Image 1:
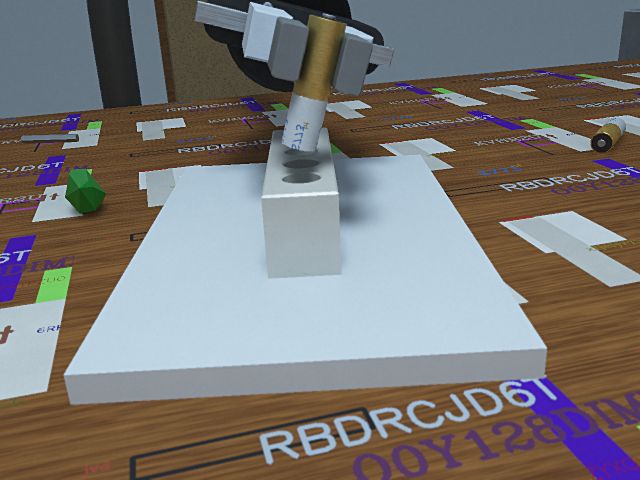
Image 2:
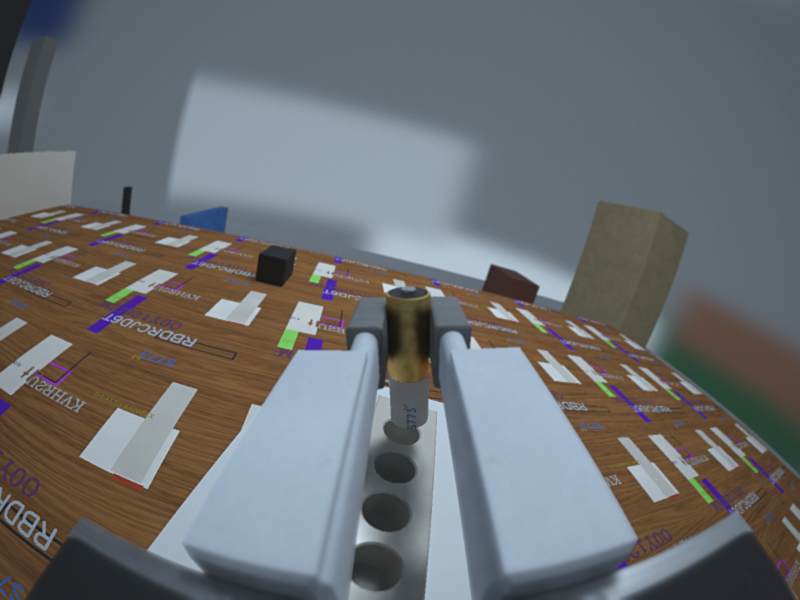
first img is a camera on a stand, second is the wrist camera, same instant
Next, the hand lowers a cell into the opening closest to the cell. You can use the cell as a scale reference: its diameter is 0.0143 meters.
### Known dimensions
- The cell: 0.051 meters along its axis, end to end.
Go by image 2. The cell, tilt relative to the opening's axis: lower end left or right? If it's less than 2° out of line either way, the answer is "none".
right
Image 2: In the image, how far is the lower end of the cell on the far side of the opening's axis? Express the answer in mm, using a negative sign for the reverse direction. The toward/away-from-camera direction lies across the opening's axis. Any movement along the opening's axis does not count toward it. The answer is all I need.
-4.6
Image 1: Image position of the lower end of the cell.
(298, 146)
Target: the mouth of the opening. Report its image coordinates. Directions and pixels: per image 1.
(301, 177)
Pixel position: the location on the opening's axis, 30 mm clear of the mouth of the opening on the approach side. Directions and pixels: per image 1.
(296, 101)
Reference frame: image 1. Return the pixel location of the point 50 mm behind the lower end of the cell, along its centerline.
(328, 18)
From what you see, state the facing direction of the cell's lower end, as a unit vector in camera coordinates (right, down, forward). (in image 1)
[-0.23, 0.91, 0.35]
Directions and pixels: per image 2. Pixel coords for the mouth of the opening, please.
(402, 430)
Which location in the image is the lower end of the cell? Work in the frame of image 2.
(409, 417)
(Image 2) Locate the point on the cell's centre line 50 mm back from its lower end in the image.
(408, 292)
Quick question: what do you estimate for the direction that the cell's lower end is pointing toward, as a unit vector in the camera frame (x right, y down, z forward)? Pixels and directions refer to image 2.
[0.02, 0.95, 0.30]
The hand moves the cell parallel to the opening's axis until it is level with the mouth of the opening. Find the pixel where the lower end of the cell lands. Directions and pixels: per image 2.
(401, 438)
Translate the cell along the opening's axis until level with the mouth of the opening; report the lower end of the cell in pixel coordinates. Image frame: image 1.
(300, 173)
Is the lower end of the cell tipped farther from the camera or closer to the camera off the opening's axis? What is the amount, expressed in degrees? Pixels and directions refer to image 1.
closer, 1°
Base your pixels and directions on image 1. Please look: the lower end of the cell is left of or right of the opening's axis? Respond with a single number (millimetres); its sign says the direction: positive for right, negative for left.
-0.3
